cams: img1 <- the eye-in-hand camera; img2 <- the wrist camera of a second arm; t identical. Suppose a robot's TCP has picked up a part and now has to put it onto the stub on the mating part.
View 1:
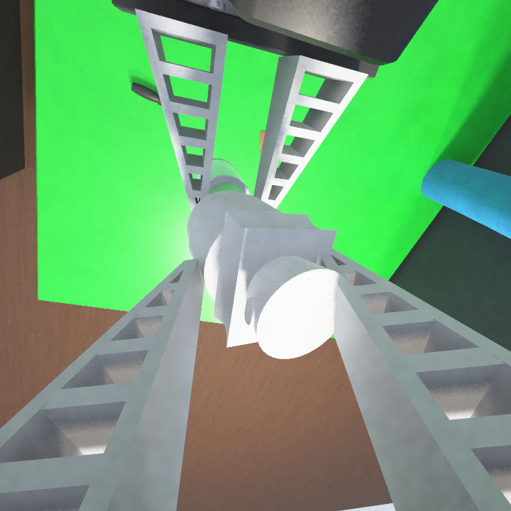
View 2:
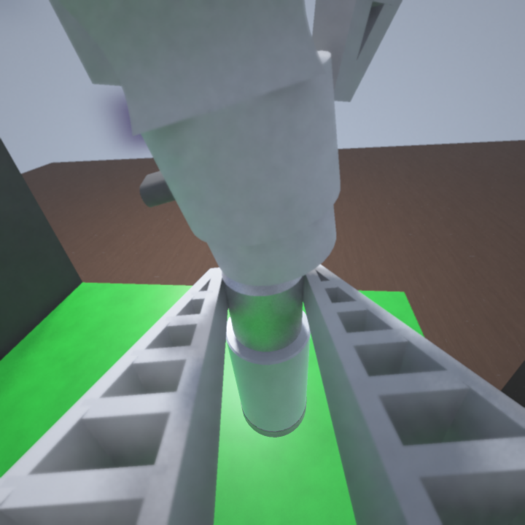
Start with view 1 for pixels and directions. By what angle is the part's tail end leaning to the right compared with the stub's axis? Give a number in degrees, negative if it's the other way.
11.8

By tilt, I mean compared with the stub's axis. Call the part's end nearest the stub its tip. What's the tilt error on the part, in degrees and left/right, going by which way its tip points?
11.8° left

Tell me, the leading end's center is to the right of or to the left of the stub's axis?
Left

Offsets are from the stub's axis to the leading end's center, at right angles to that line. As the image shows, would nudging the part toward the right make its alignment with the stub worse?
No
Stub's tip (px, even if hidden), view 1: x=231, y=221
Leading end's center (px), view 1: x=224, y=228
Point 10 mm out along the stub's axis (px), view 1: x=234, y=229
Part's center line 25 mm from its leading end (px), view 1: x=244, y=249
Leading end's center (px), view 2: x=274, y=241
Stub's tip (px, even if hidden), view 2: x=261, y=262
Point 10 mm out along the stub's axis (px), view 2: x=259, y=233
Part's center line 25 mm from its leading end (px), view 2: x=249, y=157
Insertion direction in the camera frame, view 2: [0.07, 0.79, 0.61]
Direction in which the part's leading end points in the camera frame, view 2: [0.26, 0.71, 0.65]
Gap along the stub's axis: 6.2 mm
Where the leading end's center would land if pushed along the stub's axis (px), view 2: x=275, y=259
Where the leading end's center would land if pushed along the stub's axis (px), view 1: x=223, y=222
